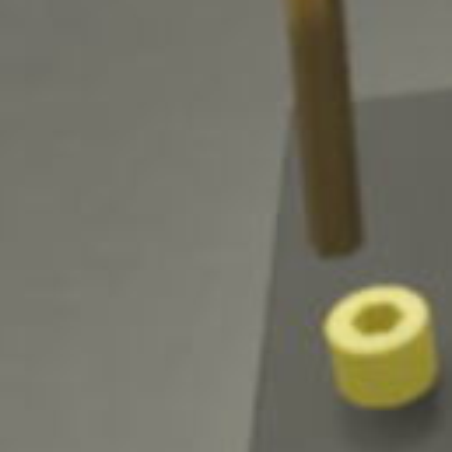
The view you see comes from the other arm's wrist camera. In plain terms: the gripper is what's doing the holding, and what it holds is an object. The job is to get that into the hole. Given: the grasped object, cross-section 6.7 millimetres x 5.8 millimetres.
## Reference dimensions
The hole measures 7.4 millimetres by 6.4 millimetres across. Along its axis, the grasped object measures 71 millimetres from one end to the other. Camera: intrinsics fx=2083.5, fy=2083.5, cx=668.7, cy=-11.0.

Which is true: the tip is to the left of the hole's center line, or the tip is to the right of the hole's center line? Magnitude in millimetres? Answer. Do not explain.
3.1 mm left

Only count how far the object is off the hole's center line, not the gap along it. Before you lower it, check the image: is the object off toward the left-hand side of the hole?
Yes

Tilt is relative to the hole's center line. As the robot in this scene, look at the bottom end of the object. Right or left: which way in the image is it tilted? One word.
left

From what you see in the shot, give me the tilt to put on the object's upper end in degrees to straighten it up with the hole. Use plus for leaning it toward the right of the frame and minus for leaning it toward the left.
-5°
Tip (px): (336, 246)
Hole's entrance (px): (377, 318)
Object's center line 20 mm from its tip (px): (324, 108)
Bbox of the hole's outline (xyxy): [349, 300, 404, 336]
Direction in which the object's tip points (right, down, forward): [0.00, 0.88, 0.48]
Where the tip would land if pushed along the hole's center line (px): (352, 323)
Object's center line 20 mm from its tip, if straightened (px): (309, 112)
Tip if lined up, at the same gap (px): (362, 242)
